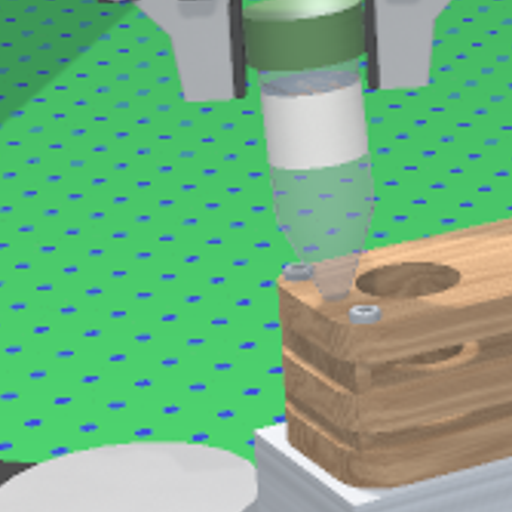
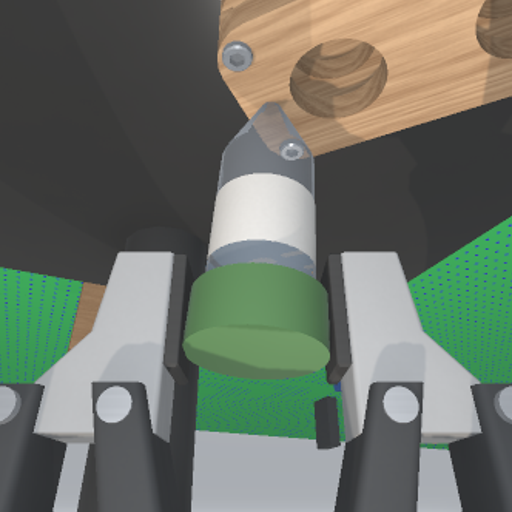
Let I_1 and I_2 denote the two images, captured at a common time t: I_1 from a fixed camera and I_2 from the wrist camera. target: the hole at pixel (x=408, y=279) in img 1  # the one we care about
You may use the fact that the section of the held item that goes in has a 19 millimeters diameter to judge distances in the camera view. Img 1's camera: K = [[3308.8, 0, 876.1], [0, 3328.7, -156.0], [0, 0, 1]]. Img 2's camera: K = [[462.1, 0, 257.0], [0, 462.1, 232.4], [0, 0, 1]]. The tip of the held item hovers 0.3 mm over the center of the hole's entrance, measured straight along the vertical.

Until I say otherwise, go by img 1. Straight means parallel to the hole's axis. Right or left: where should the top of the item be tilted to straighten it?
right
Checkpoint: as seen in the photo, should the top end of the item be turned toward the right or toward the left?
right
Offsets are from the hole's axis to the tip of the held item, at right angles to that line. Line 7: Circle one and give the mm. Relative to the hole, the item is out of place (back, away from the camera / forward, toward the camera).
Forward, toward the camera, 7.6 mm
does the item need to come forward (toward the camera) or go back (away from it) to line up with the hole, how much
back, 7.6 mm
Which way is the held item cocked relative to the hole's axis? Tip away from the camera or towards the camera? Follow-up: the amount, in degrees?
towards, 2.6°
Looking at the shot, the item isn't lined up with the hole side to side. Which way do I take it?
Right
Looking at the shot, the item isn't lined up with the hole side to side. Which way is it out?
Left
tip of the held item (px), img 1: [335, 296]
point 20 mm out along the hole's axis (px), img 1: [403, 182]
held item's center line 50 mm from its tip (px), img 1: [305, 45]
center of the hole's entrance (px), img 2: [337, 81]
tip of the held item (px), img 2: [271, 110]
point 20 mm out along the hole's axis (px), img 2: [347, 151]
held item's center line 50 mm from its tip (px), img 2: [258, 310]
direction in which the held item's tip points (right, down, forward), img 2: [0.06, -0.81, 0.58]
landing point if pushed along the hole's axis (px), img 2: [271, 109]
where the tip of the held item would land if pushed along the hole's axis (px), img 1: [335, 298]
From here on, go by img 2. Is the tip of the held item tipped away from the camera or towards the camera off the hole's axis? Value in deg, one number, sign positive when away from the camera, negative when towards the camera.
3.1
